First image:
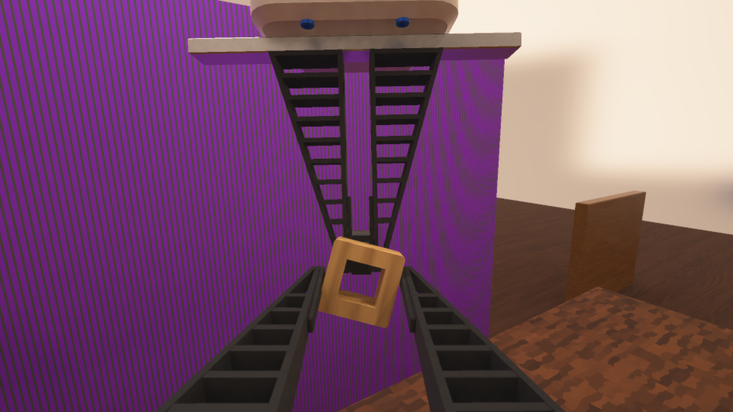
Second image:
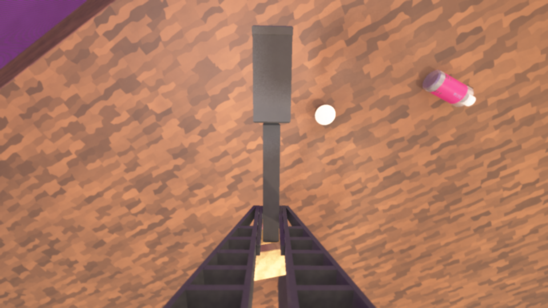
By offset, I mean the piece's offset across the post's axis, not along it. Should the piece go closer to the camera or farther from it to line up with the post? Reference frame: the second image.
Closer
